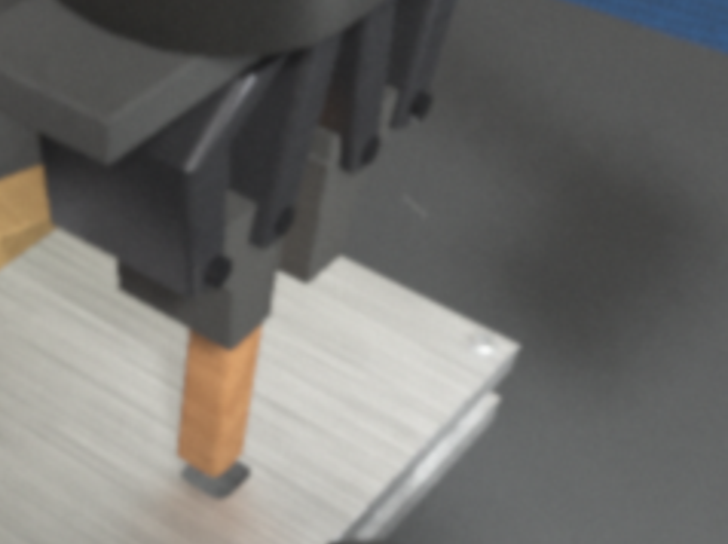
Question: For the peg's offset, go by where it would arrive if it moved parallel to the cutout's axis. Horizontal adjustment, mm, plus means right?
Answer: 1.7 mm

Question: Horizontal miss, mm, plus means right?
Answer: -1.7 mm

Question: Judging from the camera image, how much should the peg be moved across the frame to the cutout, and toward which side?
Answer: 1.7 mm toward the right

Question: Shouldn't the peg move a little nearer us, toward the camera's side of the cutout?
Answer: Yes
